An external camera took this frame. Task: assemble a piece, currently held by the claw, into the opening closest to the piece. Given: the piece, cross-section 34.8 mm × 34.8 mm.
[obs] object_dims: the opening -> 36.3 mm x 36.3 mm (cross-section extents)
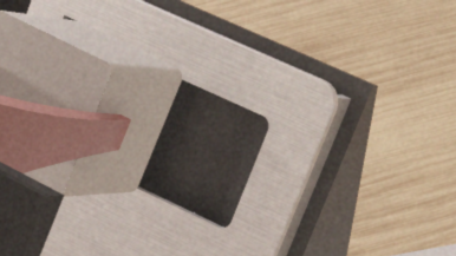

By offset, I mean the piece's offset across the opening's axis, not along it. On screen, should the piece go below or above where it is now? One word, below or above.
below
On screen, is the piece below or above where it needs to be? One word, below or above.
above
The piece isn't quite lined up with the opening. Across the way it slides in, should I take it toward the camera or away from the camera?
away
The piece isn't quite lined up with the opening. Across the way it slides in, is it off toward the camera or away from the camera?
toward
